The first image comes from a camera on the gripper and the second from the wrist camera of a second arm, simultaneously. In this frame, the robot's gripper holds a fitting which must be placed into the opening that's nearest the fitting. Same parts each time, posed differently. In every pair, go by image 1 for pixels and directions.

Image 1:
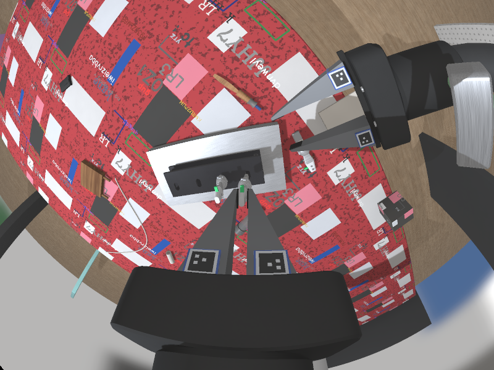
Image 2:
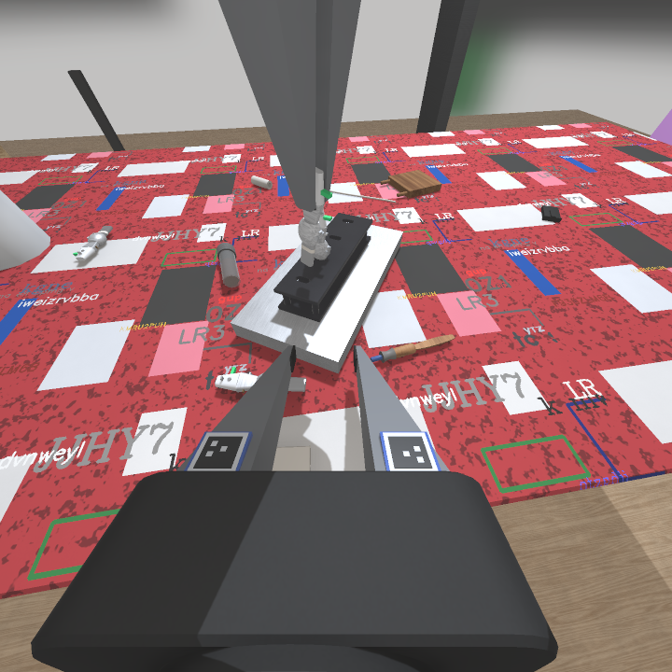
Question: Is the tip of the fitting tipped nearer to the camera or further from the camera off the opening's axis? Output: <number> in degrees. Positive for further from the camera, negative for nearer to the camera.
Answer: 11
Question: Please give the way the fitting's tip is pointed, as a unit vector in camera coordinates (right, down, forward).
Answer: [0.04, -0.33, 0.94]
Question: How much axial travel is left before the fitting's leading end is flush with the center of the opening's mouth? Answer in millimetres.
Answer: 16 mm

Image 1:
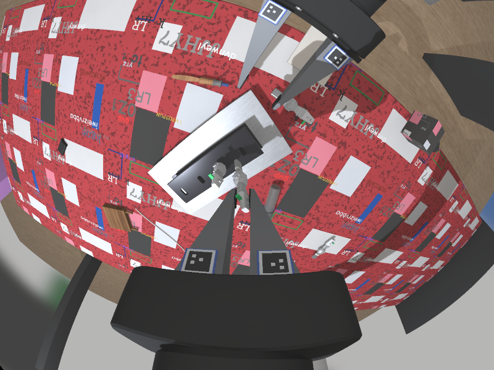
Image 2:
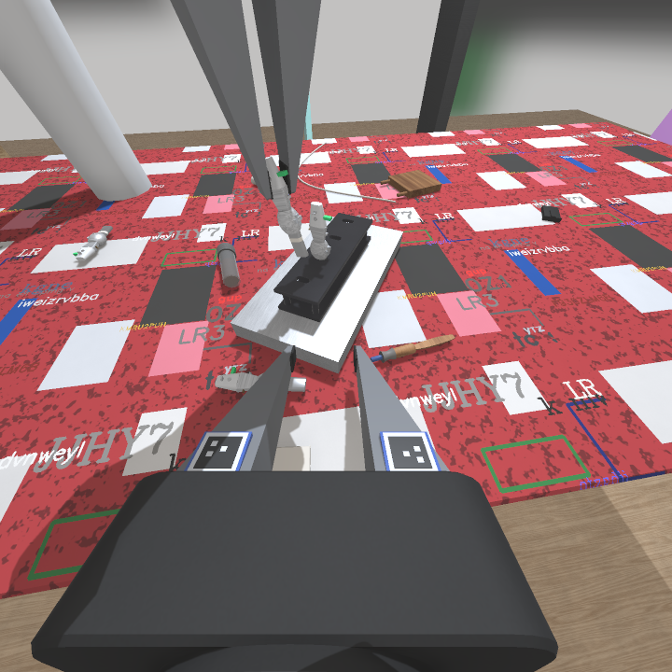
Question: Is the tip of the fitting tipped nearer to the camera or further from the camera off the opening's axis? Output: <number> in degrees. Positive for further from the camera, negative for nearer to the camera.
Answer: -13
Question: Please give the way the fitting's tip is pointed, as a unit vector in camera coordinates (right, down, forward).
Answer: [-0.15, -0.71, 0.69]
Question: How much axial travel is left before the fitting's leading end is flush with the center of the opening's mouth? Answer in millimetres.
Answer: 16 mm

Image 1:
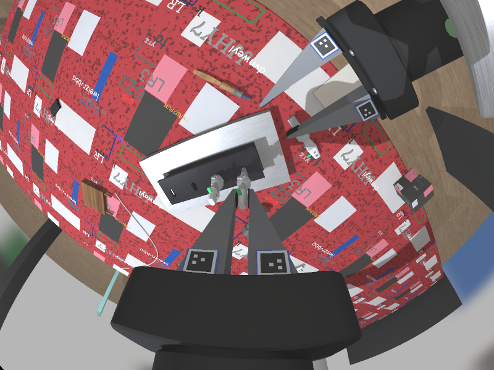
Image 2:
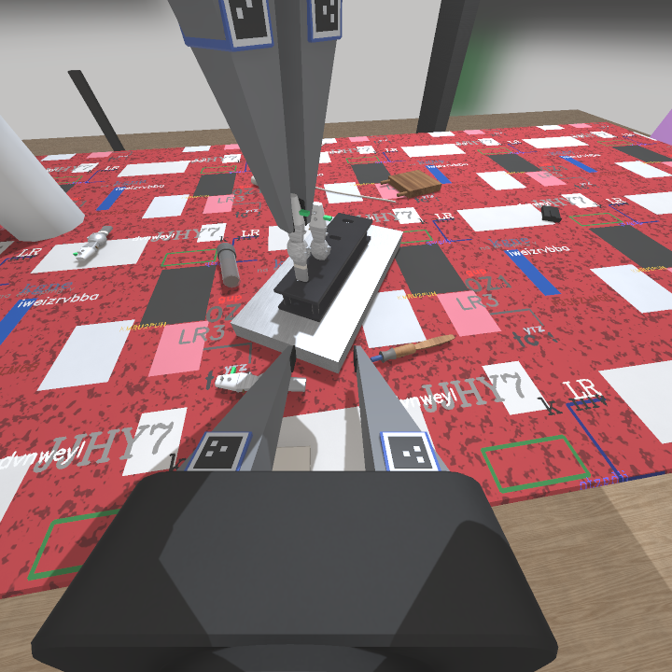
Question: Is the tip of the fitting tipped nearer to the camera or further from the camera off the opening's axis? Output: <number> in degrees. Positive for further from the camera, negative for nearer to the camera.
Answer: 0
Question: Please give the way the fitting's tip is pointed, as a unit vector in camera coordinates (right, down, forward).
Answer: [0.00, -0.50, 0.87]
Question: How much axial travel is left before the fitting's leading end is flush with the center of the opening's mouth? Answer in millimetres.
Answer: 0 mm

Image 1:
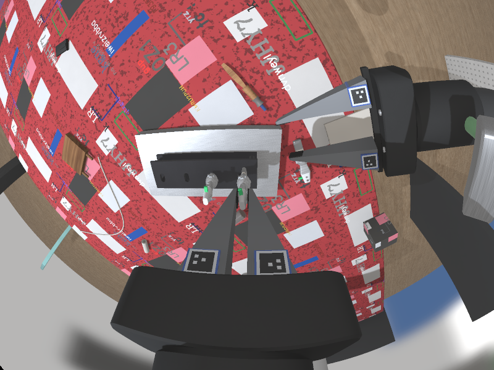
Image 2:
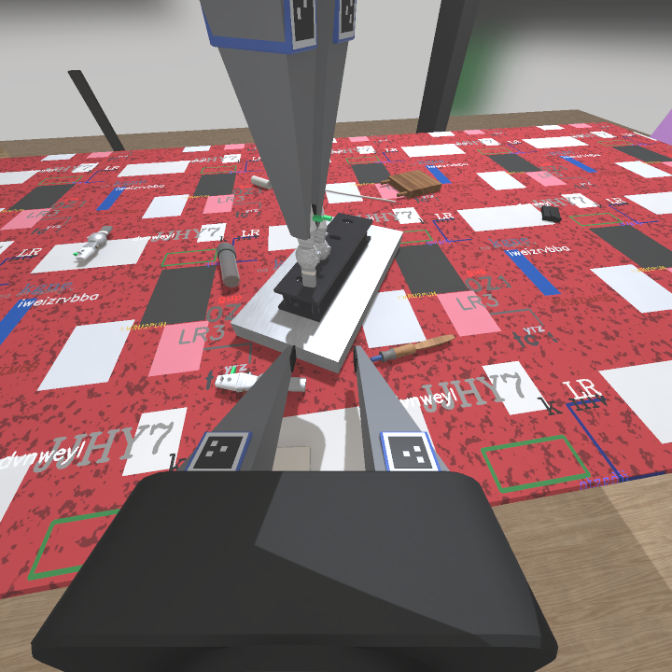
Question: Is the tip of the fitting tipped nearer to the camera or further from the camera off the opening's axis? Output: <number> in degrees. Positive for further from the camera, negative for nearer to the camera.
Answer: 2
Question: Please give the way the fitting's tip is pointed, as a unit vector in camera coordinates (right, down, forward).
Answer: [0.00, -0.50, 0.87]
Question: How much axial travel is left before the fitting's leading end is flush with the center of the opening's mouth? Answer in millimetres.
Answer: 1 mm

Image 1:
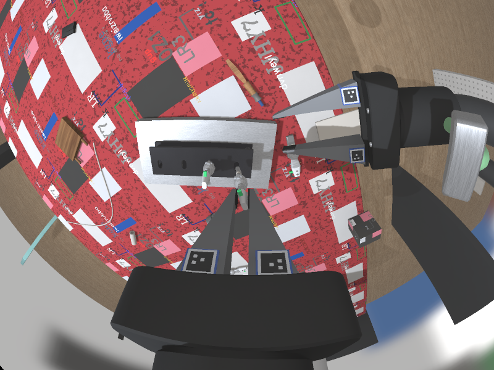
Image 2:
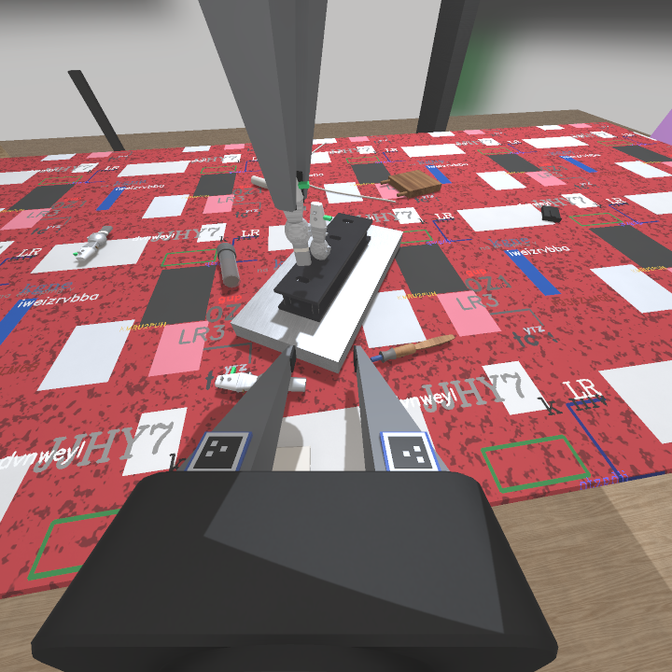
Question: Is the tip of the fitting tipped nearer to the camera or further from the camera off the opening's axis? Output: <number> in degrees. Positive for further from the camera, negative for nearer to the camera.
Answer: -1
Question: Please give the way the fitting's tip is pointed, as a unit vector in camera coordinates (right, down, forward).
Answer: [-0.14, -0.52, 0.84]
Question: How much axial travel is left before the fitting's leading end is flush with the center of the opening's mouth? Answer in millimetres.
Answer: 16 mm

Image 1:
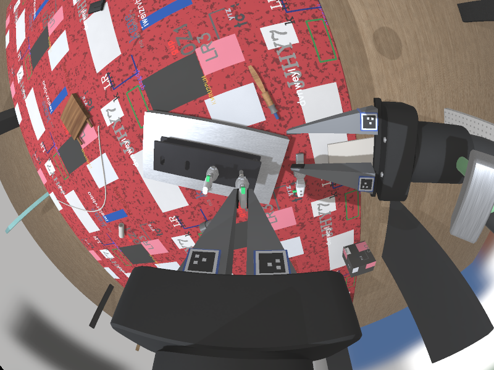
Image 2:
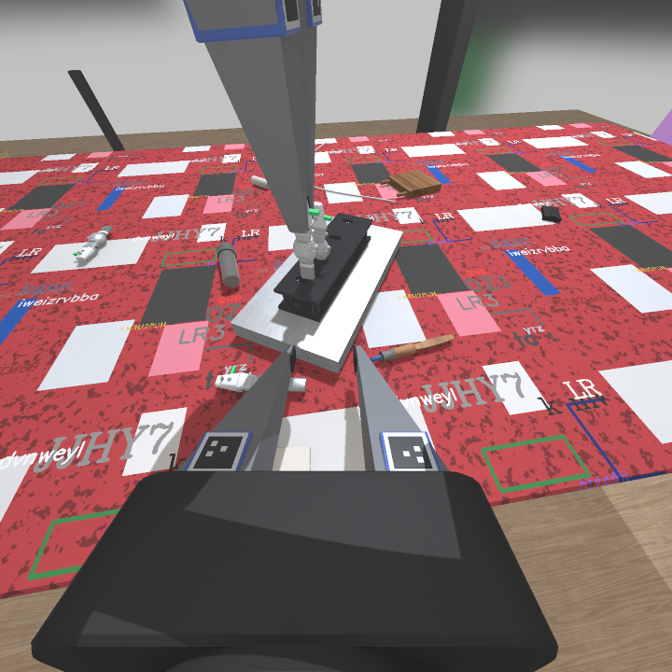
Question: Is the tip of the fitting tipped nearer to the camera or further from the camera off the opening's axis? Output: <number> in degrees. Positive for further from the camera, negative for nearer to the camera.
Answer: 3
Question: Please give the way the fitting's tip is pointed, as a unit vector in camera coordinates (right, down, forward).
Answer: [-0.08, -0.43, 0.90]
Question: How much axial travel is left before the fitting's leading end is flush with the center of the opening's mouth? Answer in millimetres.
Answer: 3 mm
